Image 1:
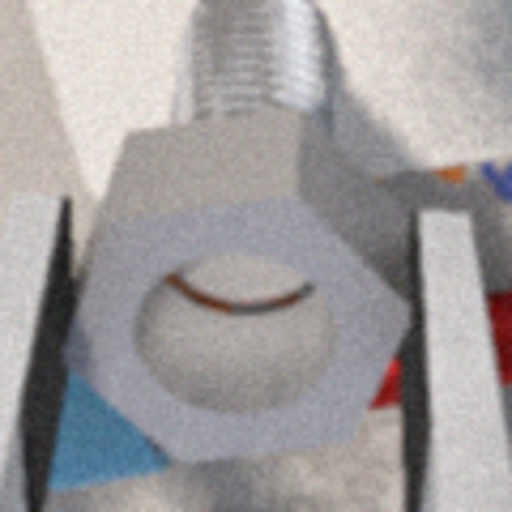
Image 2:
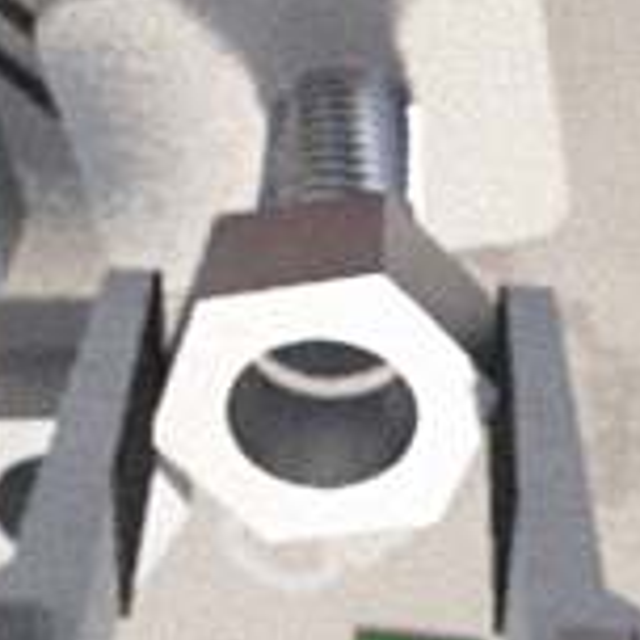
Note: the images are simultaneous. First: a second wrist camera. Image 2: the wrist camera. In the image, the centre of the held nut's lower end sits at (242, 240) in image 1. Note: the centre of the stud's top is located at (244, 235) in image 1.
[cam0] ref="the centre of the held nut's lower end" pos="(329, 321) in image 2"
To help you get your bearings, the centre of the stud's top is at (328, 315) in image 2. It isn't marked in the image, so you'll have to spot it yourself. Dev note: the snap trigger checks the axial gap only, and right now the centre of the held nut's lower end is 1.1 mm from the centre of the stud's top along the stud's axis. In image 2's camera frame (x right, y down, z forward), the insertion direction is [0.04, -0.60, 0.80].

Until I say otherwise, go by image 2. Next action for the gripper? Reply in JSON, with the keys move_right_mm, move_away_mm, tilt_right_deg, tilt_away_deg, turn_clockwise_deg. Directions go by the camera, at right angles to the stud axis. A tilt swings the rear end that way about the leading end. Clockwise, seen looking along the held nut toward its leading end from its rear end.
{"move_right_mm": -0.1, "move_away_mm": 0.0, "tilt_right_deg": 0, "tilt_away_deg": 0, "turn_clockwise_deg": 0}
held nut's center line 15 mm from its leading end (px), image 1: (236, 324)
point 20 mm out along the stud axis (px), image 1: (235, 348)
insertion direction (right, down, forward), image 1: [0.04, -0.60, 0.80]
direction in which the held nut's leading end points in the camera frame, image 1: [0.04, -0.60, 0.80]
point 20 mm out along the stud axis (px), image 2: (320, 428)
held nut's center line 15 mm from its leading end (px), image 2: (323, 404)
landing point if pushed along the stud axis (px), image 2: (330, 315)
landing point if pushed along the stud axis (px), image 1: (242, 235)
